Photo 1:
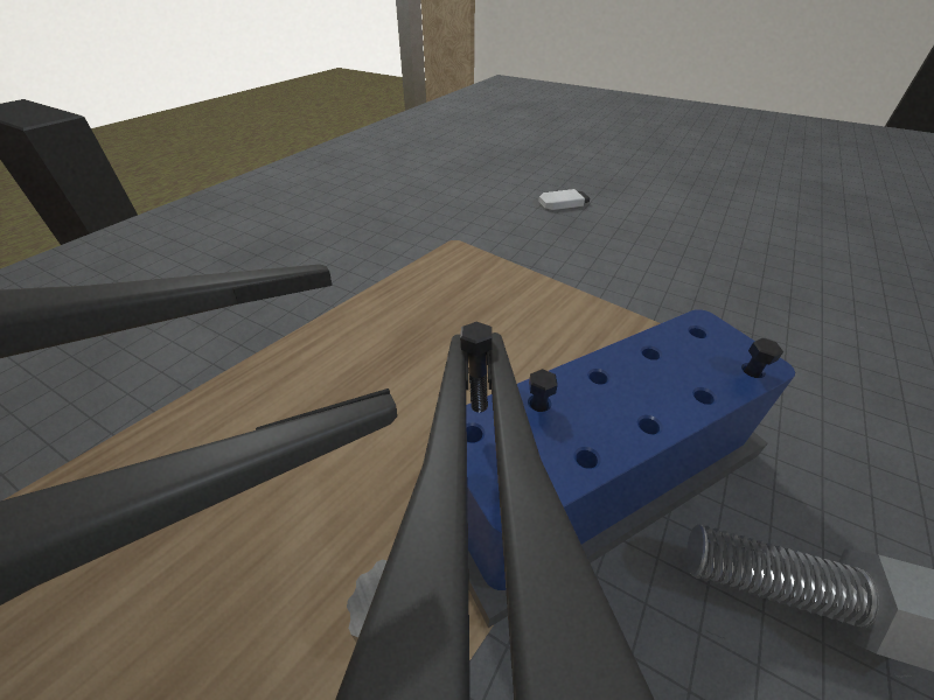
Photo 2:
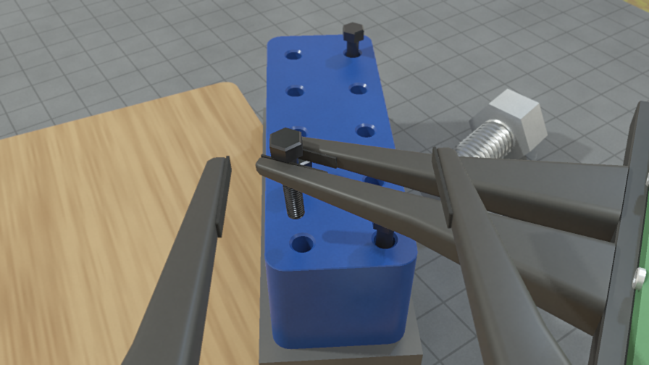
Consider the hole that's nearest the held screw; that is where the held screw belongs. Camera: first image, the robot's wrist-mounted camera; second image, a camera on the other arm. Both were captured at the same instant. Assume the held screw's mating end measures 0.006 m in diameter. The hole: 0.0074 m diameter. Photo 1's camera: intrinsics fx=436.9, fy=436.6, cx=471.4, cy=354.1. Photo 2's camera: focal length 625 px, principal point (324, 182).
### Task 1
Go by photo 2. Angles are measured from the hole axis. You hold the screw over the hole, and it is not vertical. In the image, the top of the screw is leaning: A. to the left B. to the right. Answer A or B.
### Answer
A
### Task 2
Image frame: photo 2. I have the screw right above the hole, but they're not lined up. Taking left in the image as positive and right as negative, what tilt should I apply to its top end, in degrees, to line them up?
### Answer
-3.9°
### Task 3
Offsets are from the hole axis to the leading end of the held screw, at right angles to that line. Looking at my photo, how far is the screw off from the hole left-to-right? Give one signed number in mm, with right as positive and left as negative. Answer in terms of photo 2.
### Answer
-2 mm
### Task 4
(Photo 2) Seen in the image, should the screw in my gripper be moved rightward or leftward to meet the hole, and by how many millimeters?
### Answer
Rightward, 2 mm
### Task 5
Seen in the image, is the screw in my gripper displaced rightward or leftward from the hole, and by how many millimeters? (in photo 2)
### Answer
Leftward, 2 mm
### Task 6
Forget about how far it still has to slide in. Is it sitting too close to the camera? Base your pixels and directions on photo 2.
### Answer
No
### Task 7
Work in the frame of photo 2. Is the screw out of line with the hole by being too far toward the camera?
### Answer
No
